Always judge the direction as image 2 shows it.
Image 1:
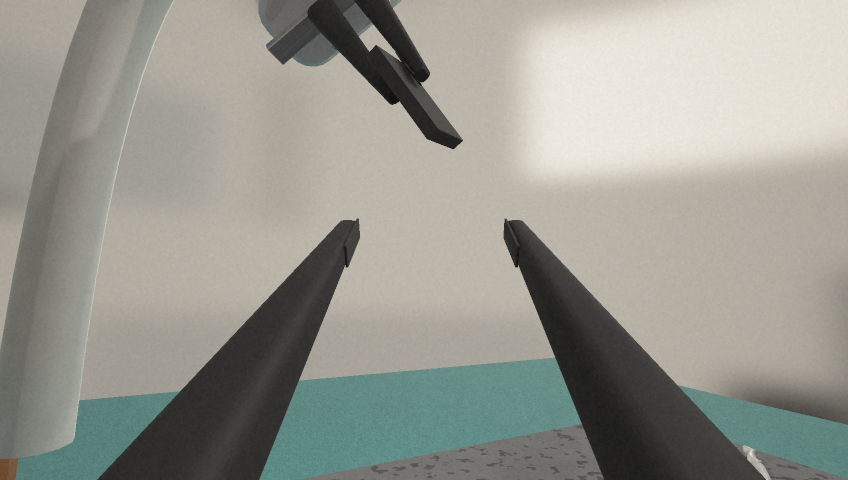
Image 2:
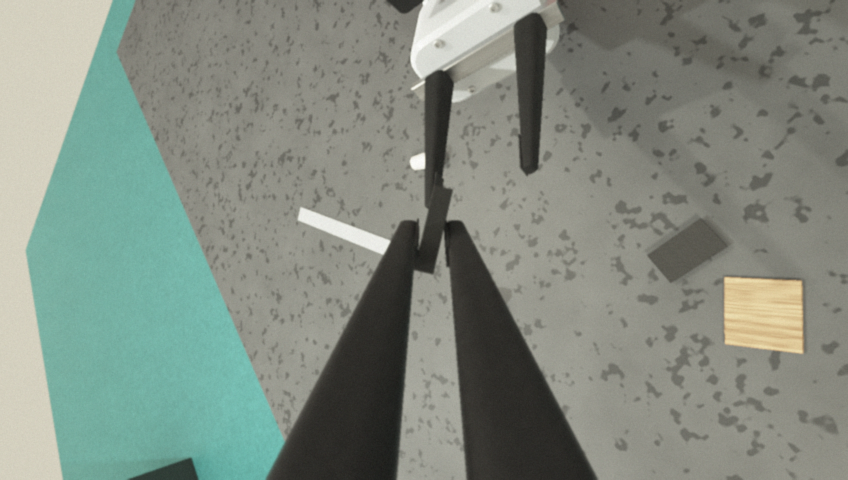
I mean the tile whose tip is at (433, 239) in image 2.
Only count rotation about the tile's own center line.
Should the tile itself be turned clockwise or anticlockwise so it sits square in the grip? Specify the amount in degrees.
Anticlockwise, 13°

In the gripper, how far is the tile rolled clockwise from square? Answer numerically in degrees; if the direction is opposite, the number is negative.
13
